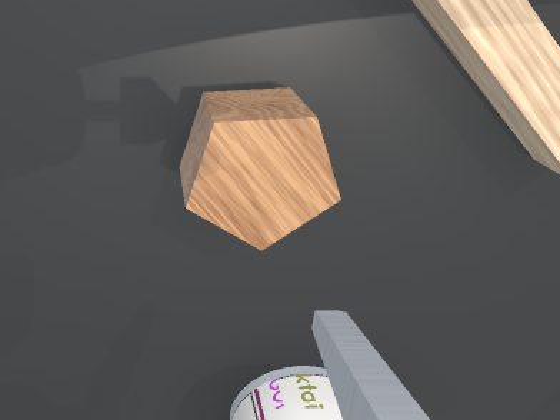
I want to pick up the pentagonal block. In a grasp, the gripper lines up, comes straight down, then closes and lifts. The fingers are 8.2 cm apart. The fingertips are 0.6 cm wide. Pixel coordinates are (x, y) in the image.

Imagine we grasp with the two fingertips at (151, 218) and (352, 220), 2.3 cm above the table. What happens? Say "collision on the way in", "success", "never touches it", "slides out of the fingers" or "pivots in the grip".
slides out of the fingers
